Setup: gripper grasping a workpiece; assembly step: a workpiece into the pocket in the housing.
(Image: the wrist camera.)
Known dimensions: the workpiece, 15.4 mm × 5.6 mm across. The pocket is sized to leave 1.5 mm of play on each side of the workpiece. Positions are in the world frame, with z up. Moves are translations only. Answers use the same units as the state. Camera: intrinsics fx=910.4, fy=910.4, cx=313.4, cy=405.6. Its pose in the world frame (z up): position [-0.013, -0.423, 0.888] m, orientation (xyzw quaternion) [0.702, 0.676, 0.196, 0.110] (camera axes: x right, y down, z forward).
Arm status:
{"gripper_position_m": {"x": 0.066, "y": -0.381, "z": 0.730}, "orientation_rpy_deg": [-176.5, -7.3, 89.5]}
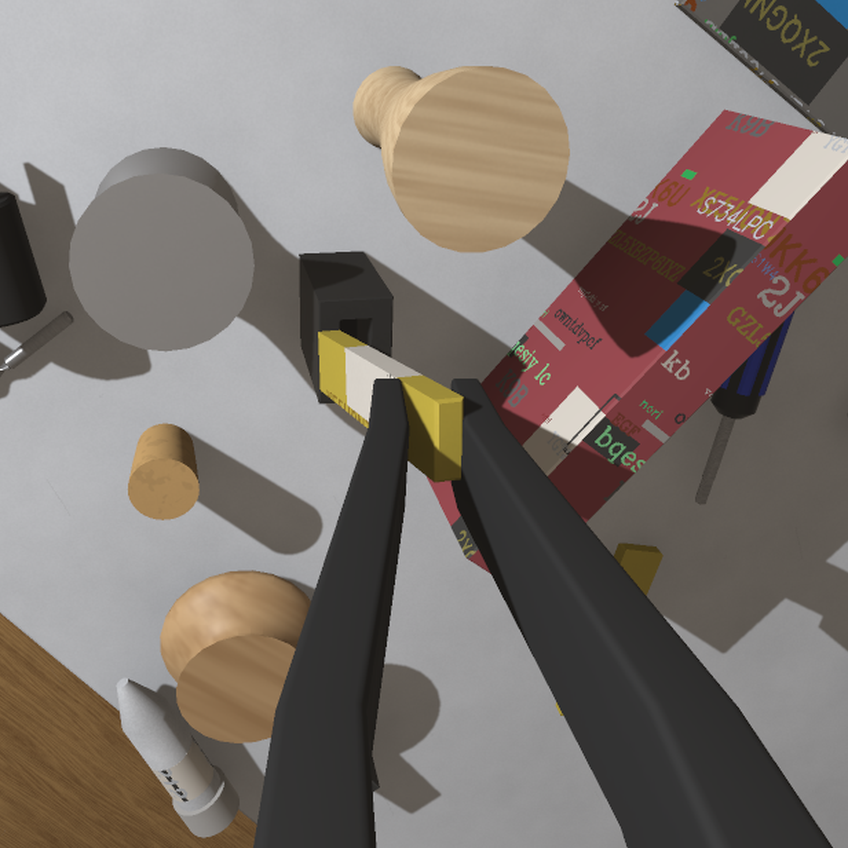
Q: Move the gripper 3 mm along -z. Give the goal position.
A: {"x": 0.066, "y": -0.381, "z": 0.727}
